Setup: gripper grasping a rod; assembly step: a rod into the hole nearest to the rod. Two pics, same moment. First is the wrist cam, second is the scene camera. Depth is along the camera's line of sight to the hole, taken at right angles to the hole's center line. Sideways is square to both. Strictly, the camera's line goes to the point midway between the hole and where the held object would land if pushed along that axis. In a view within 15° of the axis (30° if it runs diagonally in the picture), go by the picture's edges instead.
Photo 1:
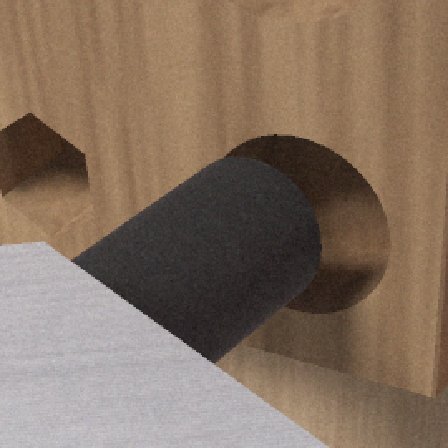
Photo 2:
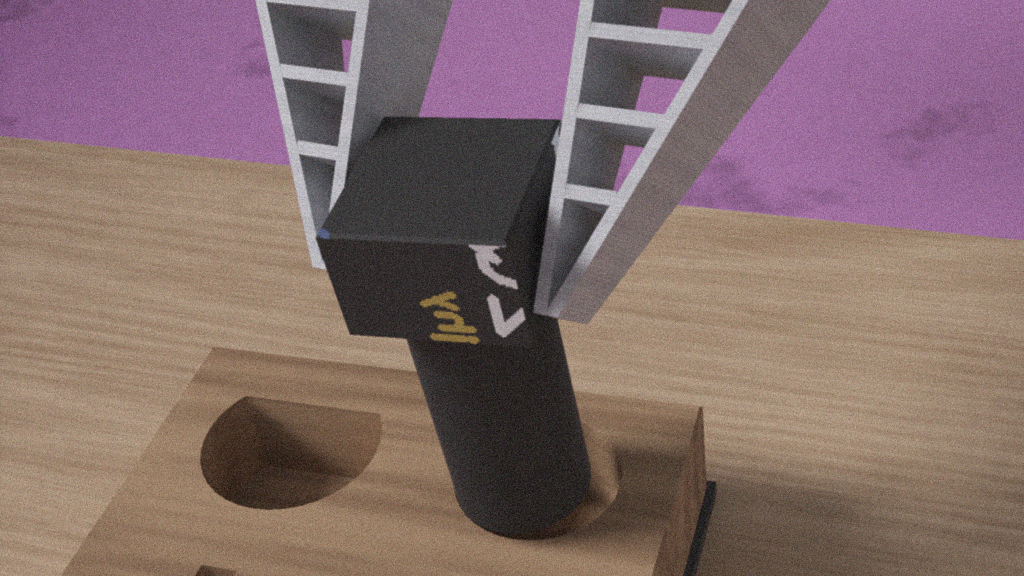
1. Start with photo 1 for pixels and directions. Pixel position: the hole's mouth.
(293, 227)

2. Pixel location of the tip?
(250, 231)

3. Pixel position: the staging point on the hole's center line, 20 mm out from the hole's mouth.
(216, 304)

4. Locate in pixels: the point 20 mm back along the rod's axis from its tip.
(162, 298)

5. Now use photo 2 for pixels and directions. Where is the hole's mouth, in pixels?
(537, 475)

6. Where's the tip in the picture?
(523, 479)

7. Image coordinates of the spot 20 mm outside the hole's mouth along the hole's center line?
(524, 386)

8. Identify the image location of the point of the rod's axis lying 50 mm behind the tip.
(459, 243)

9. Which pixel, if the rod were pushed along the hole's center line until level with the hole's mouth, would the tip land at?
(526, 495)

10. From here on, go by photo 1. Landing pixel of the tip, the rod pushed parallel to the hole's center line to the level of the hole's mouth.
(264, 218)

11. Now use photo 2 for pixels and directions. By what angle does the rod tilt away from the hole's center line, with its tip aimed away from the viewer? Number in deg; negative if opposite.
2.0

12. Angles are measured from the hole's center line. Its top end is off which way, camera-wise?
Toward the camera.

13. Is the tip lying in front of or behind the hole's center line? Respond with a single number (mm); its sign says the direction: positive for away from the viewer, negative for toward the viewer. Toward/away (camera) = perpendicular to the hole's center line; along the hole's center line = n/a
-3.9

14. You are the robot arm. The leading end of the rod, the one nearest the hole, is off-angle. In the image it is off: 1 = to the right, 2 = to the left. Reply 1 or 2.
1
